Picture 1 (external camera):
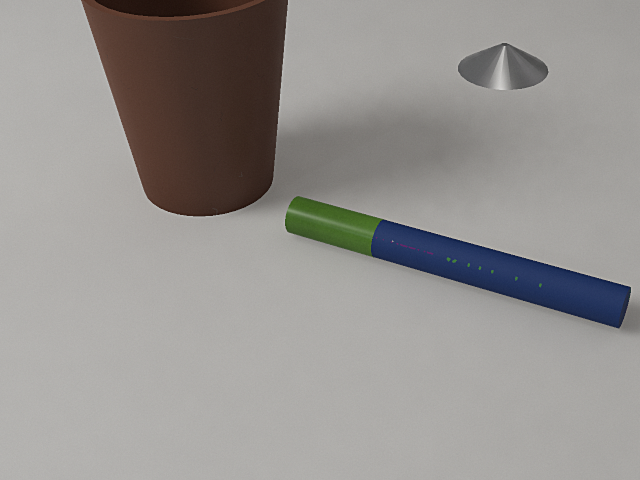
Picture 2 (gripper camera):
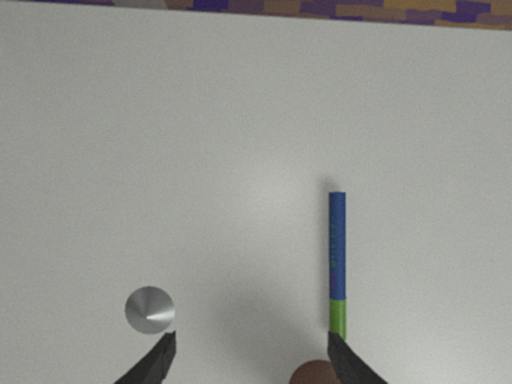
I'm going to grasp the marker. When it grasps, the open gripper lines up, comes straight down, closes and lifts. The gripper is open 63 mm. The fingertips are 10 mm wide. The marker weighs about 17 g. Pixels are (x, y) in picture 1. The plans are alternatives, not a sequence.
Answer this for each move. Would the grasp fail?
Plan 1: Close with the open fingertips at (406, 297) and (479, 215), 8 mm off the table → No
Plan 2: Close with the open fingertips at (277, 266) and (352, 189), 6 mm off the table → No
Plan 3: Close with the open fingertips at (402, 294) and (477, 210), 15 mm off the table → Yes
